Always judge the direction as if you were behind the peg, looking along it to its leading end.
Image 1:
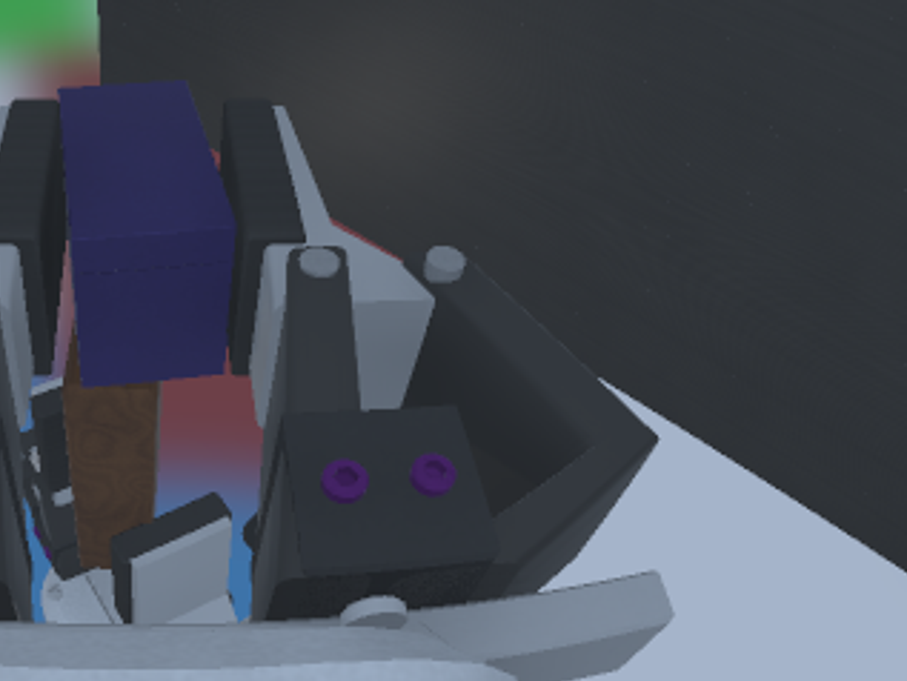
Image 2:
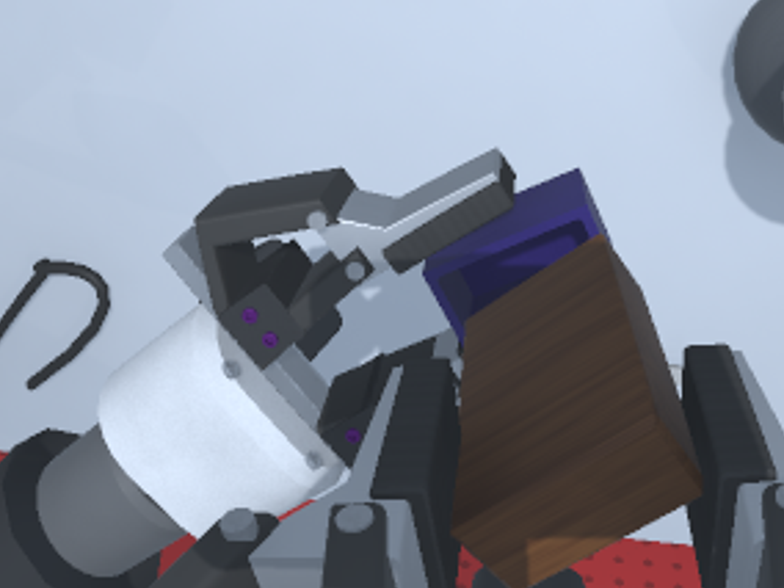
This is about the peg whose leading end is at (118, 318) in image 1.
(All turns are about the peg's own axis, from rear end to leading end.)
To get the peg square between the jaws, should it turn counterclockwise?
No
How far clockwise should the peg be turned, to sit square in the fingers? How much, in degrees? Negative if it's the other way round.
+31
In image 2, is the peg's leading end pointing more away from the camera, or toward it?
Away
